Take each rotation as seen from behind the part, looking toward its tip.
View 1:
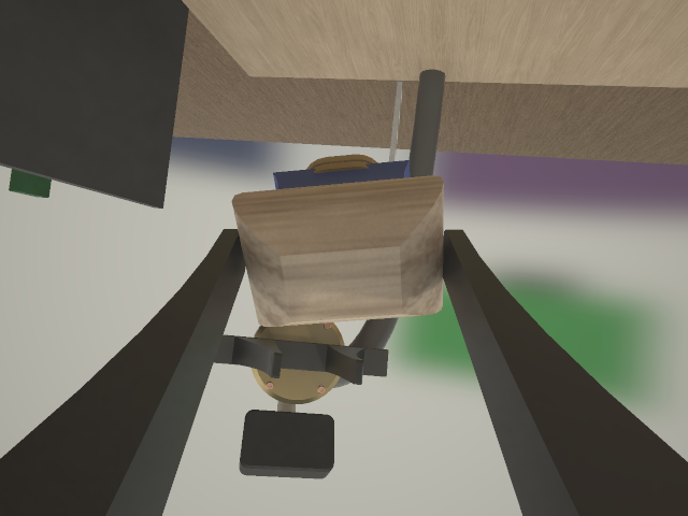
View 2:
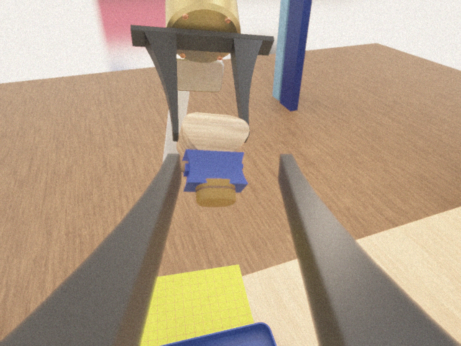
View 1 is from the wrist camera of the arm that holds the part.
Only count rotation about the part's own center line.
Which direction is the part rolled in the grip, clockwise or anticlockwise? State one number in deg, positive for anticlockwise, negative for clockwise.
5
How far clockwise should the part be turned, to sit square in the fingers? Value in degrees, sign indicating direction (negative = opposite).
5
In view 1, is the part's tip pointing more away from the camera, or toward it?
Away
